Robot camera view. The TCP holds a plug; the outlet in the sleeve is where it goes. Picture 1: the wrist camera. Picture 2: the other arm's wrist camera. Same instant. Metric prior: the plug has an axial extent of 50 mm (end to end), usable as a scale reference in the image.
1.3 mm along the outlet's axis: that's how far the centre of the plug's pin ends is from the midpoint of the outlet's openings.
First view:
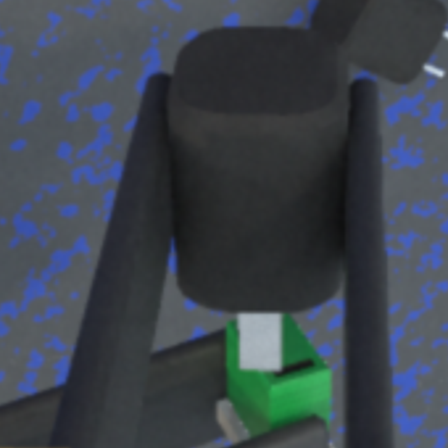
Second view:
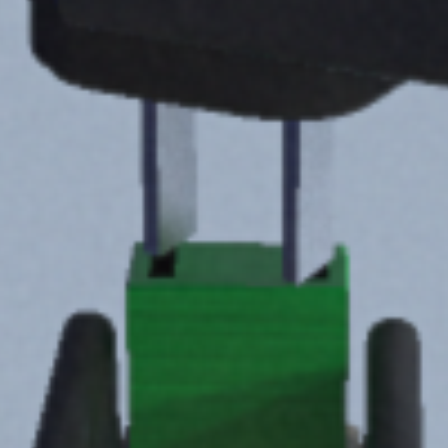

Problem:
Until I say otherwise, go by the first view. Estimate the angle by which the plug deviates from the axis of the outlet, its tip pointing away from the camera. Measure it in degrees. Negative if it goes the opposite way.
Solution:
0

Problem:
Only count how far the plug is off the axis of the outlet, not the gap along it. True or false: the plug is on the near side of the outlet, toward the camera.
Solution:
True

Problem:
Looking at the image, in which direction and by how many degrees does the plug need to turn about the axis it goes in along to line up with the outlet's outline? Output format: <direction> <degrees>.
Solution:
counterclockwise 26

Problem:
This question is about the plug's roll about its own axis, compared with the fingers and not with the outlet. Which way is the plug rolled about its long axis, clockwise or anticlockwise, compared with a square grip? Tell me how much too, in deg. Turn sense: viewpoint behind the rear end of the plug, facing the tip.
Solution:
0 degrees
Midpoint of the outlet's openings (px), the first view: (277, 344)
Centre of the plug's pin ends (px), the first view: (262, 342)
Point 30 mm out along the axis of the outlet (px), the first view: (277, 188)
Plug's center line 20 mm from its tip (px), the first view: (261, 239)
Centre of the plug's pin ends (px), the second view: (238, 260)
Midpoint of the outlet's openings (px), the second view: (239, 263)
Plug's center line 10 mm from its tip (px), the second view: (237, 144)
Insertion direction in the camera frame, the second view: [-0.04, 0.90, 0.44]
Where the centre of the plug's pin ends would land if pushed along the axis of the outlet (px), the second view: (238, 275)
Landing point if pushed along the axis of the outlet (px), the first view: (262, 348)
